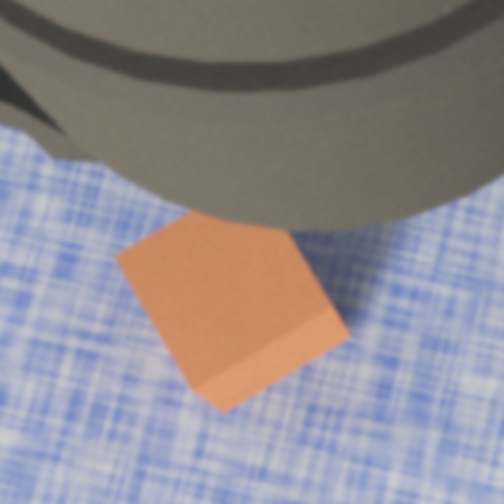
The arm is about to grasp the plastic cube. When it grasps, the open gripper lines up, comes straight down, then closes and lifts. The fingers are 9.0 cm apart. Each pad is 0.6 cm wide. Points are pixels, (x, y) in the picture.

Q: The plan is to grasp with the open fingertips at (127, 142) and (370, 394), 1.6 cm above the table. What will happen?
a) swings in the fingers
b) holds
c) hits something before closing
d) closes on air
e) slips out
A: b
